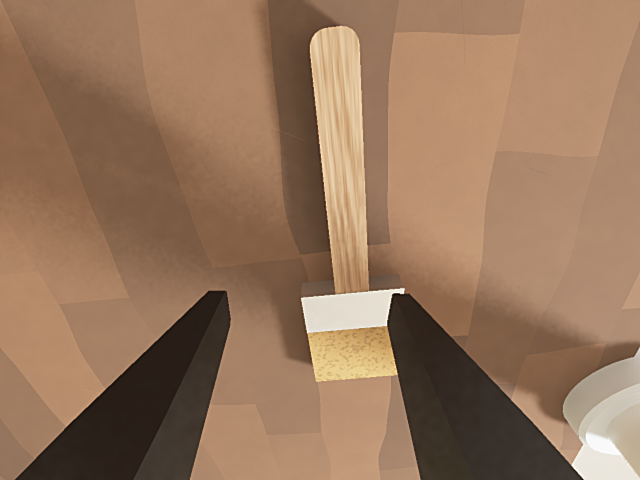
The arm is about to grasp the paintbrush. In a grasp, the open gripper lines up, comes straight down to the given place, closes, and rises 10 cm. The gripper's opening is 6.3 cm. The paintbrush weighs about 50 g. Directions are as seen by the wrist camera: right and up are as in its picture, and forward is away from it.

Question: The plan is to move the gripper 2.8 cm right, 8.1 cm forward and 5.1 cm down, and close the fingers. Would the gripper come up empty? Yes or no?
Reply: No

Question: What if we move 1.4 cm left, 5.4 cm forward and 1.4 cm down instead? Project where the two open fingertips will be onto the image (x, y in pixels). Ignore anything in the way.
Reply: [231, 310] and [344, 311]

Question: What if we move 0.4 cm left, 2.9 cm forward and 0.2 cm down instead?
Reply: [237, 297] and [367, 299]

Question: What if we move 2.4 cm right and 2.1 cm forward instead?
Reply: [294, 296] and [431, 298]
